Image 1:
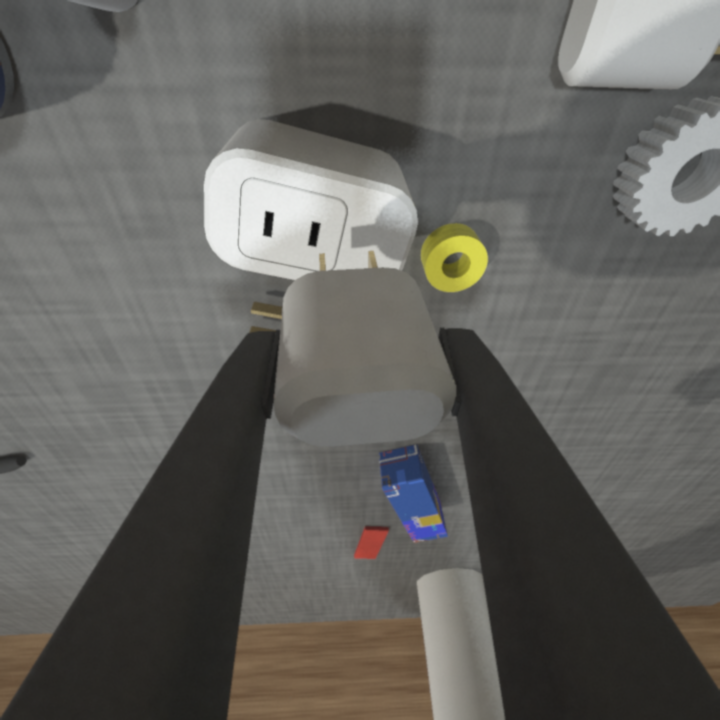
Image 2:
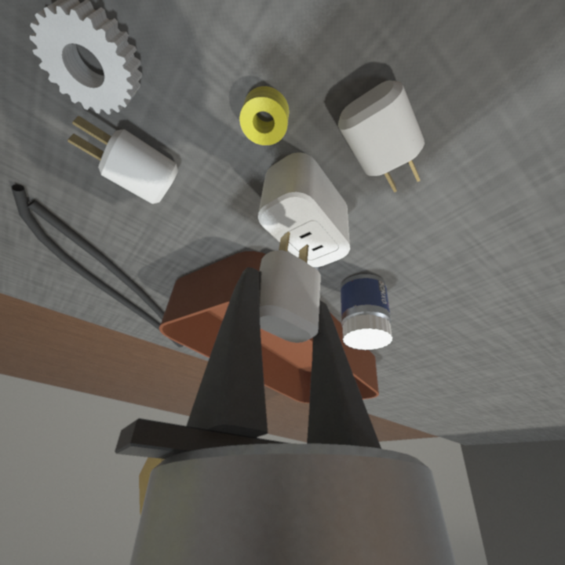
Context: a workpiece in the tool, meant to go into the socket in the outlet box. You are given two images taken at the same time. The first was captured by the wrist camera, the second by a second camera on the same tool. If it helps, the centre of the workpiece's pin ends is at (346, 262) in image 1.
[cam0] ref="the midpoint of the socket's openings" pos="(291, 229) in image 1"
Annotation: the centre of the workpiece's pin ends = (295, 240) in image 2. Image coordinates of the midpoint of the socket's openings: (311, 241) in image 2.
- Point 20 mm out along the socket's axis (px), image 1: (284, 264)
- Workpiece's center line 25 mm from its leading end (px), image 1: (354, 318)
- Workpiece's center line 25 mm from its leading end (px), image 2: (290, 278)
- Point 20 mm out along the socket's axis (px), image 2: (310, 269)
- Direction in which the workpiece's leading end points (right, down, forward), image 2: [0.11, -0.79, 0.61]
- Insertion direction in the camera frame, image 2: [0.08, -0.81, 0.58]
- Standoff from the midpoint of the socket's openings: 12 mm
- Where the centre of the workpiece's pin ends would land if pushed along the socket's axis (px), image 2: (296, 225)
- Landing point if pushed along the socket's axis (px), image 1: (346, 242)
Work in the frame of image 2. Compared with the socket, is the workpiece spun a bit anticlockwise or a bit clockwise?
anticlockwise
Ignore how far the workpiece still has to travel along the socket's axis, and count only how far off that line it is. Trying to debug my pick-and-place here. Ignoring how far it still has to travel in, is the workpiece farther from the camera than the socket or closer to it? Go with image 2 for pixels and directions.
Closer
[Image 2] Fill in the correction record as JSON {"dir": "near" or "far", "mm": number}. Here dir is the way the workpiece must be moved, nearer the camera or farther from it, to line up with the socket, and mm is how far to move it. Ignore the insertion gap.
{"dir": "far", "mm": 13}
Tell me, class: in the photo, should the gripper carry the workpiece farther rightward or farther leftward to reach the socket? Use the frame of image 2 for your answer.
It should carry it farther rightward.
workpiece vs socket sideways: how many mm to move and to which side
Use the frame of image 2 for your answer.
9 mm, right
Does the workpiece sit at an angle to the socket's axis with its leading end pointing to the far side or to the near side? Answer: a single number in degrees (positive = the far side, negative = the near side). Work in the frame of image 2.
2.4
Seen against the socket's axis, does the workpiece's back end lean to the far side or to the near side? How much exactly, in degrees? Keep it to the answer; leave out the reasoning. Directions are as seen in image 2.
Near side, 2.4 degrees
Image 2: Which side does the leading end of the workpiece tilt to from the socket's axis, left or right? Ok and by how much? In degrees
Right, 1.9 degrees
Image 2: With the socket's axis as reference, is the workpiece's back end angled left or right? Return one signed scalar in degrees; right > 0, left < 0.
-1.9
